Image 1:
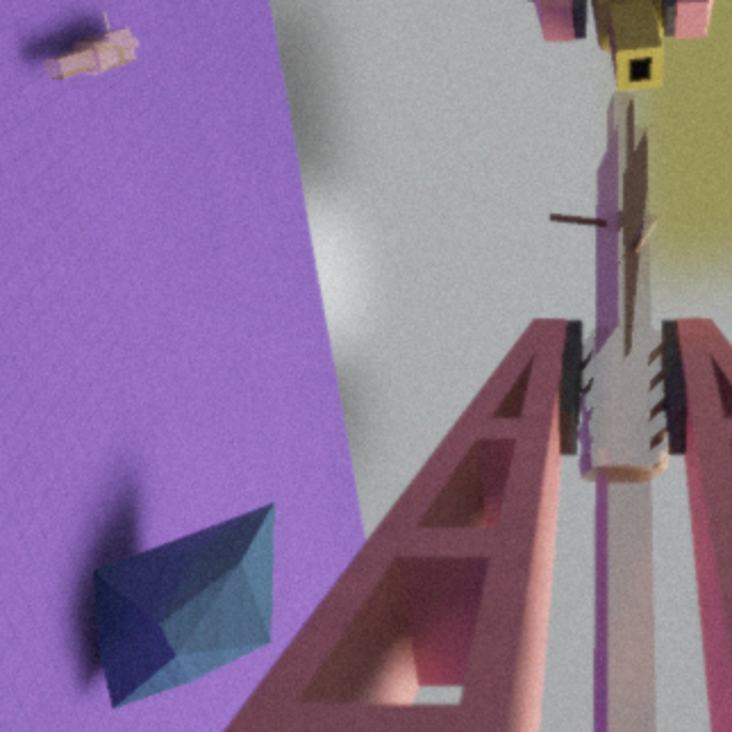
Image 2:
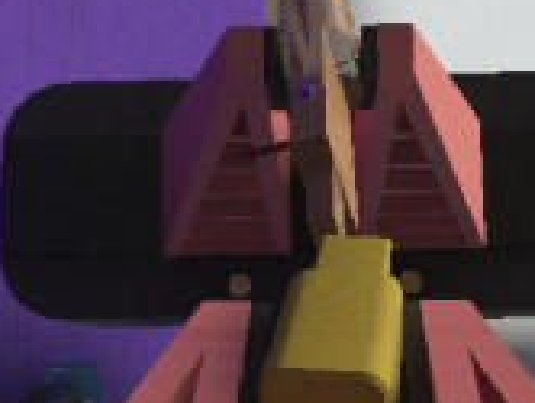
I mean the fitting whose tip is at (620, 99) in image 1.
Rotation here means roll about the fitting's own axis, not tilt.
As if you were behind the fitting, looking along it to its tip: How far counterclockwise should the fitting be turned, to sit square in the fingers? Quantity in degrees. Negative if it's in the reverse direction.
15

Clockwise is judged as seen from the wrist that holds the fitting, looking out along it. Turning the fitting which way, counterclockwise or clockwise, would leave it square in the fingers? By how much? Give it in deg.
15° counterclockwise

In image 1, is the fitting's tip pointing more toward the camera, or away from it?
Away
